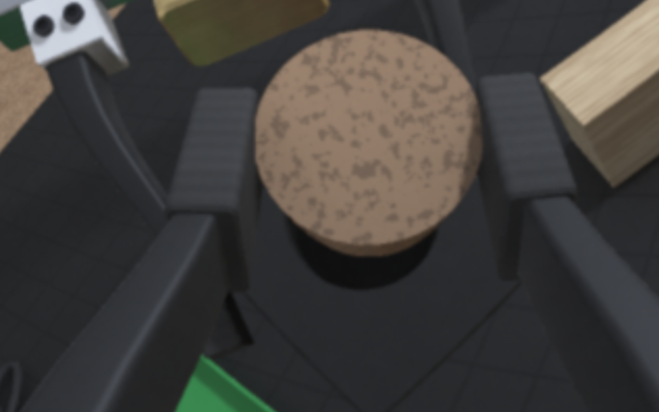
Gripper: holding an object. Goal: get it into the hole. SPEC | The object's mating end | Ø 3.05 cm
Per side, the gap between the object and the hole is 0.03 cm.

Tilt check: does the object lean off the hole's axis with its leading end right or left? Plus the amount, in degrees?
1° left
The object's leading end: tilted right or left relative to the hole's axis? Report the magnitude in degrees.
1° left
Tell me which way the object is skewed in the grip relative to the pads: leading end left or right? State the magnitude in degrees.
0°
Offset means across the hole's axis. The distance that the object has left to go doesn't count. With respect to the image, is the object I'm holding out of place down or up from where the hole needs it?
up
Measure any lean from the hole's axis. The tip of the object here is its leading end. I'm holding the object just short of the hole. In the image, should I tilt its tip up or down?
Up
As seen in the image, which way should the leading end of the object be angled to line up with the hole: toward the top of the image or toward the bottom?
top
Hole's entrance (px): (361, 214)
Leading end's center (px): (370, 176)
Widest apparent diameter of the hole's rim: 156 px
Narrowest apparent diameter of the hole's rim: 149 px
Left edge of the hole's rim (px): (283, 215)
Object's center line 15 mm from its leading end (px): (369, 151)
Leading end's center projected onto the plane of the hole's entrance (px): (372, 200)
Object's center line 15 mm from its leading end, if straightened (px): (368, 160)
